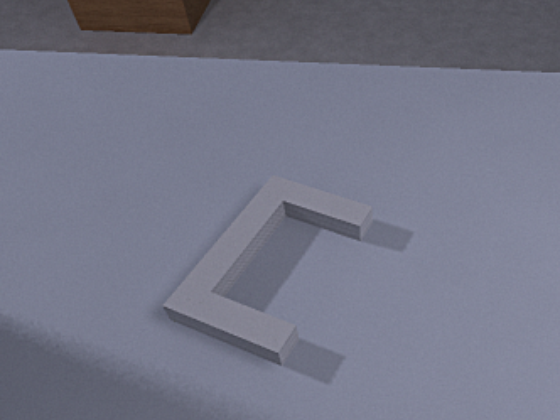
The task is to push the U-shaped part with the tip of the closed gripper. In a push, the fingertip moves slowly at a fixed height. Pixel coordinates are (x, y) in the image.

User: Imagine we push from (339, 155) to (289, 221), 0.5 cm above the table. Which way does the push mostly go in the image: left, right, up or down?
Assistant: down

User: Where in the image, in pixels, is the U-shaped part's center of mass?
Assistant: (263, 255)

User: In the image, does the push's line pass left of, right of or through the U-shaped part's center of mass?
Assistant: Through it

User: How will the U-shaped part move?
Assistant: It slides along with almost no turn.
